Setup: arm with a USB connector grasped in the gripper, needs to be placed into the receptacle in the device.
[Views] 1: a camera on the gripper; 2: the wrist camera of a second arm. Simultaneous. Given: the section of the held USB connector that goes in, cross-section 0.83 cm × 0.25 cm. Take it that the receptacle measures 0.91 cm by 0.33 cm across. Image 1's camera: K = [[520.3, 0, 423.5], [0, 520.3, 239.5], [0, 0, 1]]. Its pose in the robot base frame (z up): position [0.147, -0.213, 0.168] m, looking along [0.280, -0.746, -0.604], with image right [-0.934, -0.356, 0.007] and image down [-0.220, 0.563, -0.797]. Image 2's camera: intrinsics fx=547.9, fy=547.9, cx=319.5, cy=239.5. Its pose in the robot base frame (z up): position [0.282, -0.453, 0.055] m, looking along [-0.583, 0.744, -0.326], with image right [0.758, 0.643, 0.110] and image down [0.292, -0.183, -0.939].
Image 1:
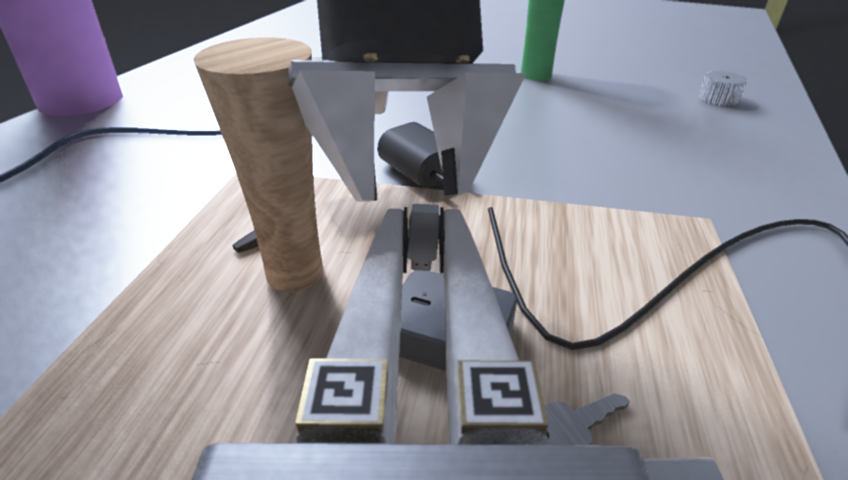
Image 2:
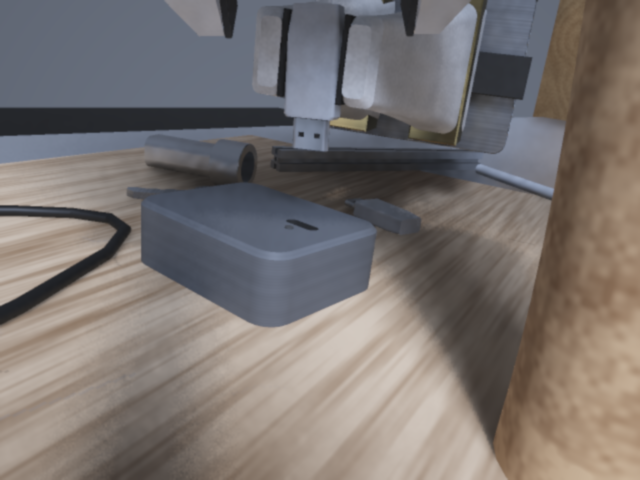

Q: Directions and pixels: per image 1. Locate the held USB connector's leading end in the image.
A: [420, 268]

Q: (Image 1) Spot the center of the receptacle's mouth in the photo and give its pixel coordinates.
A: [420, 301]

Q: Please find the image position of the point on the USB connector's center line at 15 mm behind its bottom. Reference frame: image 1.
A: [423, 239]

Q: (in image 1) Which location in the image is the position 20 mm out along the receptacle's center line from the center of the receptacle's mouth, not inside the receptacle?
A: [421, 264]

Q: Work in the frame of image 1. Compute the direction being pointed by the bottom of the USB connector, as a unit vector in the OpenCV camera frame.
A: [-0.06, 0.78, 0.63]

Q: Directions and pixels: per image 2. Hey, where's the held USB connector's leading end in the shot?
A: [310, 149]

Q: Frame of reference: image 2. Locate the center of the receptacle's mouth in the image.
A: [302, 224]

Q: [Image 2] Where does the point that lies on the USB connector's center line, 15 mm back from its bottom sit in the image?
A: [314, 79]

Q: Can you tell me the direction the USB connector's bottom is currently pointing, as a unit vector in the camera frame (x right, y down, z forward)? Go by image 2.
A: [-0.07, 0.96, 0.28]

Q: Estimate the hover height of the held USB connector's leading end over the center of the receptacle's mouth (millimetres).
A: 18

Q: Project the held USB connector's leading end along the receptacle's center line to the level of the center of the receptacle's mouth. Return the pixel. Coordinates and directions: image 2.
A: [302, 225]

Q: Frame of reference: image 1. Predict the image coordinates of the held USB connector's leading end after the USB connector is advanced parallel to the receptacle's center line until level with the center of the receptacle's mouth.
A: [420, 300]

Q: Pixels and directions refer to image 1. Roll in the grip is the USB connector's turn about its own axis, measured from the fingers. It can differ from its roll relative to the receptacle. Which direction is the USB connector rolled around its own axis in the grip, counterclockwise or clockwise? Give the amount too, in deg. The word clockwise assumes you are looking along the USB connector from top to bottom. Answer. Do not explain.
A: 0°

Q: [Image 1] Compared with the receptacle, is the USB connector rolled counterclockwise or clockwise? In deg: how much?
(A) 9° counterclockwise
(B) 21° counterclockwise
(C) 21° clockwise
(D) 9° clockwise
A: B

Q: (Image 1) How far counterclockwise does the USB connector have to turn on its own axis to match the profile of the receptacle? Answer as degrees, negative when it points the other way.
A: -21

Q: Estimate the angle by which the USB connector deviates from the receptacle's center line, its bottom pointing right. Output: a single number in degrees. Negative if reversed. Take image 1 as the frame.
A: -3

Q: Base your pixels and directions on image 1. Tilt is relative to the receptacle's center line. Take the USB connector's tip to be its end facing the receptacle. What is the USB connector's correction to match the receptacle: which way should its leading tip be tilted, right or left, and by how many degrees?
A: Right, 3 degrees

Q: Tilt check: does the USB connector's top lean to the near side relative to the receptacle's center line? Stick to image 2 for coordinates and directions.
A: No

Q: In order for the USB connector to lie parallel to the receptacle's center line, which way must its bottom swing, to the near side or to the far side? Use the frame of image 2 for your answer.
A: Far side
